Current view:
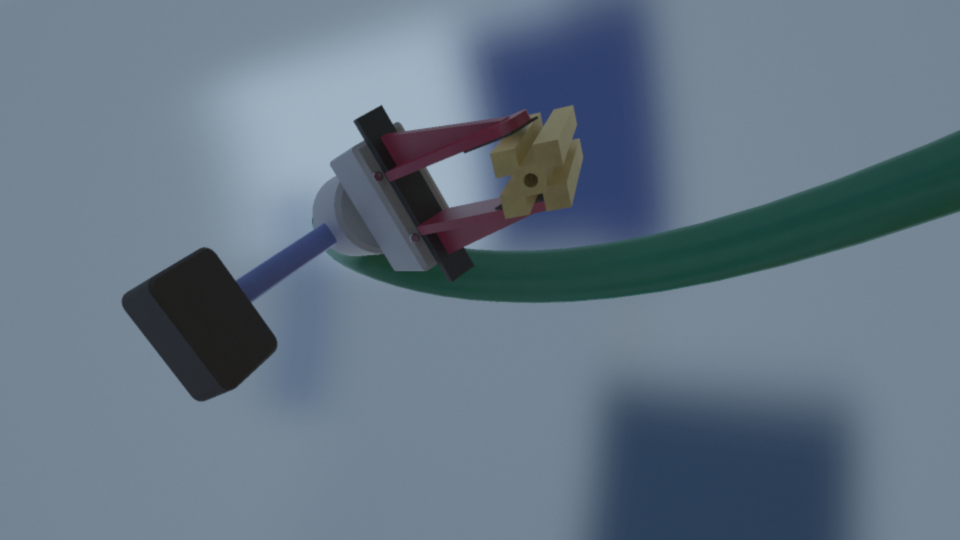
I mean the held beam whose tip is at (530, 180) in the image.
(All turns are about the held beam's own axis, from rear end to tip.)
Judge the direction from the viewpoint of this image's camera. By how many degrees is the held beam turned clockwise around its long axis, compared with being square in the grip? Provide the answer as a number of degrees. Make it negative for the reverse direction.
15.7
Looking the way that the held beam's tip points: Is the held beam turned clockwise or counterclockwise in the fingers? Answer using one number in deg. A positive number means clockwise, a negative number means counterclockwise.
-15.7
